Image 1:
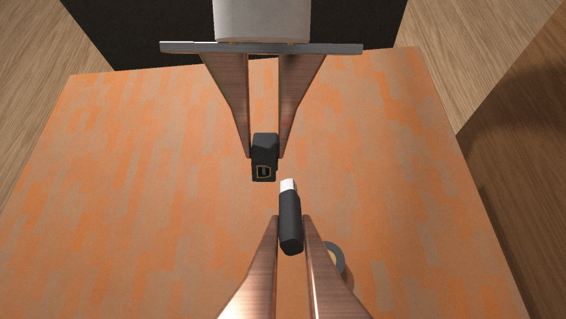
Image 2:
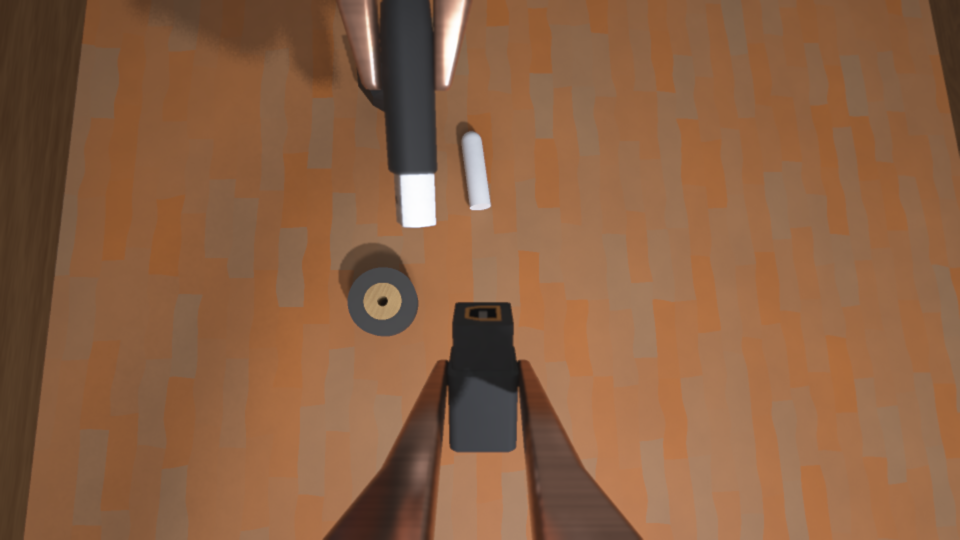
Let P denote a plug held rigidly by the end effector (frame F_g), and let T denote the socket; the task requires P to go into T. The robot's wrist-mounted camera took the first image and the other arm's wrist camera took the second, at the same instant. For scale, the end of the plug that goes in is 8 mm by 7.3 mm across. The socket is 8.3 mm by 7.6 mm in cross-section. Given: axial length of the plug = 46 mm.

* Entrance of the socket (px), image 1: (263, 171)
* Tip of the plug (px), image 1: (289, 184)
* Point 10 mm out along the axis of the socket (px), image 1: (262, 180)
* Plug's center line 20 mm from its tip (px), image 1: (290, 207)
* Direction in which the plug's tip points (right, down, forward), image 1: [-0.01, -0.53, 0.85]
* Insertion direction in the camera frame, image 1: [-0.02, -0.56, 0.83]
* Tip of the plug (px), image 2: (415, 223)
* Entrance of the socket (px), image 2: (482, 313)
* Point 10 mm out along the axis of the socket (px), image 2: (482, 278)
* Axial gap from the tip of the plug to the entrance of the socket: 27 mm
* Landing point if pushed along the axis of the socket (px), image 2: (419, 329)
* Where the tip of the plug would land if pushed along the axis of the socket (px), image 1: (287, 158)
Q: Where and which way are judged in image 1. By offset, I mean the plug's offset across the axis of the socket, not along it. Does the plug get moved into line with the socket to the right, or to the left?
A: left
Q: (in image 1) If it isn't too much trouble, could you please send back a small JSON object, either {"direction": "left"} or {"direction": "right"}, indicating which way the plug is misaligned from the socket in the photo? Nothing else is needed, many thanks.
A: {"direction": "right"}
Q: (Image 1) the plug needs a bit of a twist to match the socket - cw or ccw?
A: cw
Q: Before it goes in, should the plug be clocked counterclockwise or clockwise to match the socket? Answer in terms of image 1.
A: clockwise
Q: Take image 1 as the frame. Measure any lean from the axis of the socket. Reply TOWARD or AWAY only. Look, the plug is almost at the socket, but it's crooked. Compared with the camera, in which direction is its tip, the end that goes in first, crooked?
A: AWAY
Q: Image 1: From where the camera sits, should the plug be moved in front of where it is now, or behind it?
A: behind
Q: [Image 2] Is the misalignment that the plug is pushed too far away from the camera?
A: No
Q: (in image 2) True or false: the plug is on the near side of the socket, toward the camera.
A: True
